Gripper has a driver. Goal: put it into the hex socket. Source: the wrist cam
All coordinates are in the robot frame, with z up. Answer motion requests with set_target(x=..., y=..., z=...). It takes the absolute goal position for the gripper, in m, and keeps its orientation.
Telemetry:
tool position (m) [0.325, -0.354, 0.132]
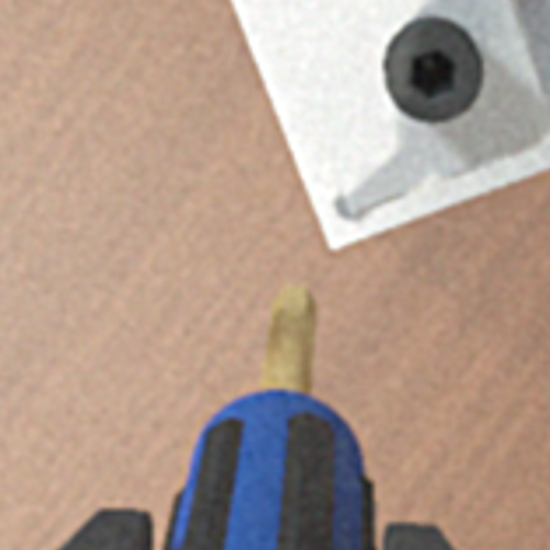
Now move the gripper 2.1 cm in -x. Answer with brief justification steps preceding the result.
Now at [0.325, -0.354, 0.132]
Move by [-0.021, 0.000, 0.000]
x: 0.325 - 0.021 = 0.304
y: -0.354 + 0.000 = -0.354
z: 0.132 + 0.000 = 0.132
So: set_target(x=0.304, y=-0.354, z=0.132)
